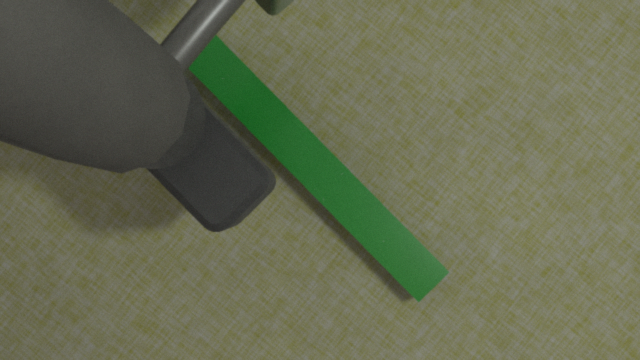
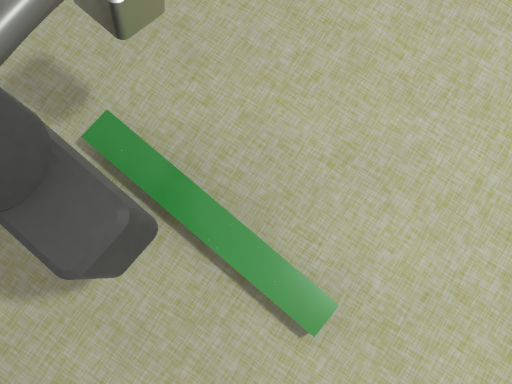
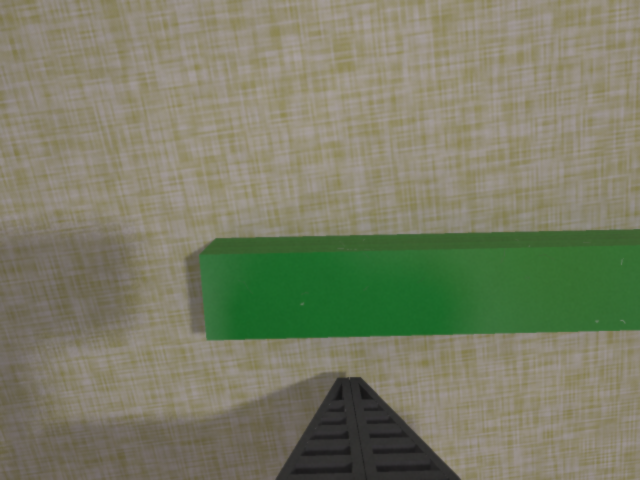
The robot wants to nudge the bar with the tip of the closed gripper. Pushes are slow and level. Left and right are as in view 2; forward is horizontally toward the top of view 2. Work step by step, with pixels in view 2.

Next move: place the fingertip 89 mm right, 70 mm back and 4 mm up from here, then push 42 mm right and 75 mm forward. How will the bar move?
Center of mass: (207, 219)
Path: (235, 312) to (299, 197)
Looking along the push, its line passes 47 mm right of the center of mass.
Pushing on the right turns it counterclockwise.
Answer: It slides, and turns counterclockwise by about 35° (seen from above).
